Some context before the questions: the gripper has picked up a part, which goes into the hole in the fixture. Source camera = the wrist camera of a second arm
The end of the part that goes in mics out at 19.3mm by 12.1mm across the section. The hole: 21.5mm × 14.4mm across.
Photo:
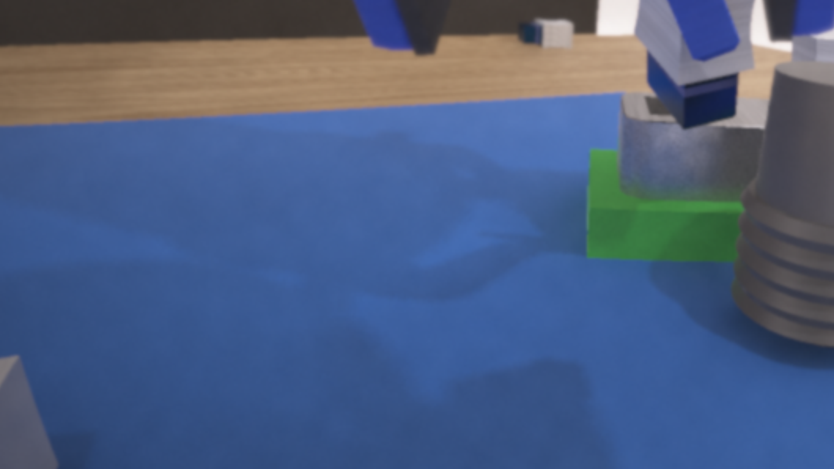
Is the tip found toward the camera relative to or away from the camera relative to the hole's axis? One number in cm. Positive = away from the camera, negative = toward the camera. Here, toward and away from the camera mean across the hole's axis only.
-1.83
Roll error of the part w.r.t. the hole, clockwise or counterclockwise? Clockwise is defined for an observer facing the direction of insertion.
counterclockwise
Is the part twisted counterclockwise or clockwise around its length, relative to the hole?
counterclockwise
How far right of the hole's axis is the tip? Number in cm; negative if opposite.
0.30
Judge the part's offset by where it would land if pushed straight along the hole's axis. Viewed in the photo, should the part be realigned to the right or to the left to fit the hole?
Left
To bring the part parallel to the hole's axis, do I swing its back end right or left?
right
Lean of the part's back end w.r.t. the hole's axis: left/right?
left
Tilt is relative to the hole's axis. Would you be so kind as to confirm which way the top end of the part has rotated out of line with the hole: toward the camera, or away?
Toward
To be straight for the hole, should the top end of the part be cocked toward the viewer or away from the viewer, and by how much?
Away from the viewer, 21.7°
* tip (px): [689, 101]
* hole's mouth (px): [676, 106]
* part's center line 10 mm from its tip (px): [691, 61]
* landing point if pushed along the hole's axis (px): [687, 124]
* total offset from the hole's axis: 1.85 cm
